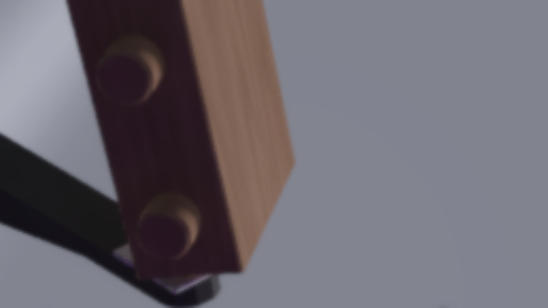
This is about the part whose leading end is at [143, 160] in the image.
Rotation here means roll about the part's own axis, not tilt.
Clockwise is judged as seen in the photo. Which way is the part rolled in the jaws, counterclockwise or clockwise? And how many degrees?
counterclockwise, 4°

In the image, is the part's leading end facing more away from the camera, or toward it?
toward

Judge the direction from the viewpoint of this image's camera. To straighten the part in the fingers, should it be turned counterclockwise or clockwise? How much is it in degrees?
clockwise, 4°
